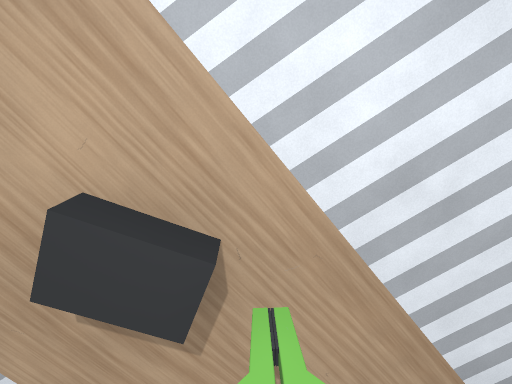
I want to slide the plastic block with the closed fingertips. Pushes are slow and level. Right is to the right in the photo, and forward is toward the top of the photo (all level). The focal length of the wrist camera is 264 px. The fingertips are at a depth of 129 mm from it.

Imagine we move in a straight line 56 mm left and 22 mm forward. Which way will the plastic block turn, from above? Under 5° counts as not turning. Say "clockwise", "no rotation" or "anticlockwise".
no rotation
